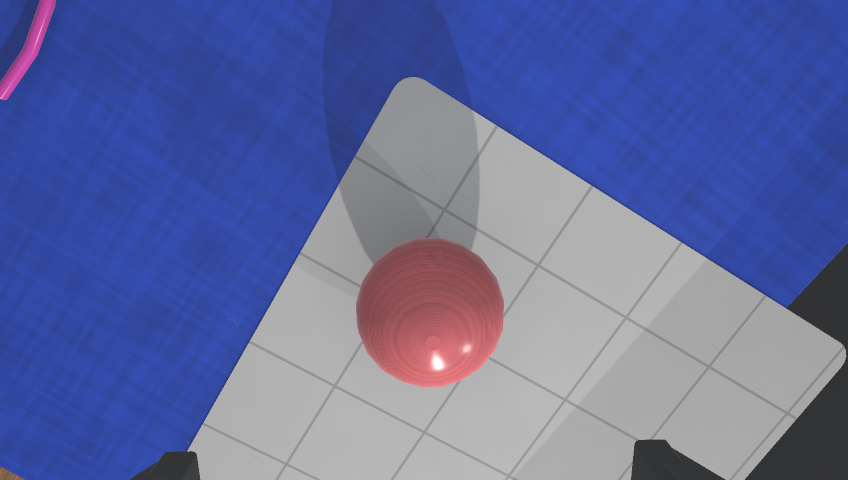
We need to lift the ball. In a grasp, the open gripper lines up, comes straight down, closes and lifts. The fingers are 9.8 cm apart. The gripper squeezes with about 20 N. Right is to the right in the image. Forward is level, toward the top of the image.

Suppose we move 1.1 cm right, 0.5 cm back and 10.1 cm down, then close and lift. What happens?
It's held firmly, and lifts cleanly.

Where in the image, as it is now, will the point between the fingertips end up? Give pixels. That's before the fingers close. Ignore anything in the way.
[441, 318]

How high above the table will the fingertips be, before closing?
3.9 cm
